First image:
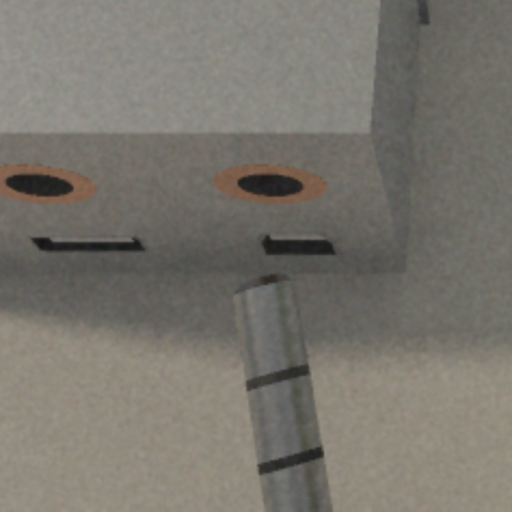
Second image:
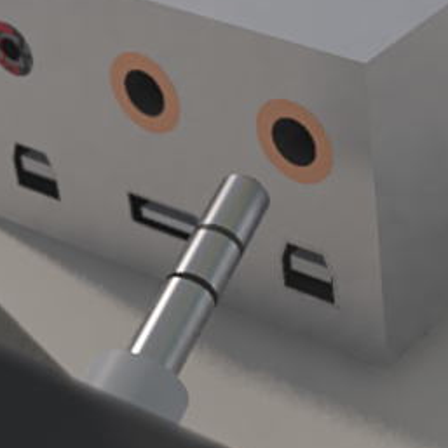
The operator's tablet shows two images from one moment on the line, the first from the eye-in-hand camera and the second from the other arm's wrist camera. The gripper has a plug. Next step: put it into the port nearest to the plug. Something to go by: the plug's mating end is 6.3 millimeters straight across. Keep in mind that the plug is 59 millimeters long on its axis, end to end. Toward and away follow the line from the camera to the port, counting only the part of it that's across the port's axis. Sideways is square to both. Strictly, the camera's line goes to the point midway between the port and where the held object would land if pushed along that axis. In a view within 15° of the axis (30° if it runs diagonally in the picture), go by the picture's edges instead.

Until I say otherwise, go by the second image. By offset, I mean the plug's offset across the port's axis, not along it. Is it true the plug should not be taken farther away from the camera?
Yes
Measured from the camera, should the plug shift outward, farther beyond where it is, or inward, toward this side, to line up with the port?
Inward
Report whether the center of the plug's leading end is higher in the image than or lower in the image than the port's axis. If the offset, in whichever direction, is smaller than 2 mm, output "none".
none
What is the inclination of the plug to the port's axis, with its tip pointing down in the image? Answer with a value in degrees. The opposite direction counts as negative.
-19
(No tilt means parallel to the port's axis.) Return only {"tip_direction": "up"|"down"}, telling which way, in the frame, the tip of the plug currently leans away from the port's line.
{"tip_direction": "up"}
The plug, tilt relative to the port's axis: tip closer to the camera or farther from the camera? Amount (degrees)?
farther, 2°
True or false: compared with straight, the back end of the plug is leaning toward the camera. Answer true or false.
true
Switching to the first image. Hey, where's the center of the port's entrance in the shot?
(270, 184)
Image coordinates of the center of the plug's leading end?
(262, 278)
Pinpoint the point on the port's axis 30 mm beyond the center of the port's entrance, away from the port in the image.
(231, 507)
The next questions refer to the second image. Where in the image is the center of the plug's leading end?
(248, 188)
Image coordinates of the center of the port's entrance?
(294, 141)
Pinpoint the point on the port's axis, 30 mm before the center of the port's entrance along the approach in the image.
(126, 266)
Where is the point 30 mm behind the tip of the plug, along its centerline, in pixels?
(140, 383)
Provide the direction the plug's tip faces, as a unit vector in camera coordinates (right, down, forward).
[0.28, -0.67, 0.68]
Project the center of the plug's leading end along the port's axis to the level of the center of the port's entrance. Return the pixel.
(295, 153)
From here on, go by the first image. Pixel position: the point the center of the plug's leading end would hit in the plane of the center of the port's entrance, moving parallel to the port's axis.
(272, 190)
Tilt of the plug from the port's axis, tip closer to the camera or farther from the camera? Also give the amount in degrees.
closer, 10°
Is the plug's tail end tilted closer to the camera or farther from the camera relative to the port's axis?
farther
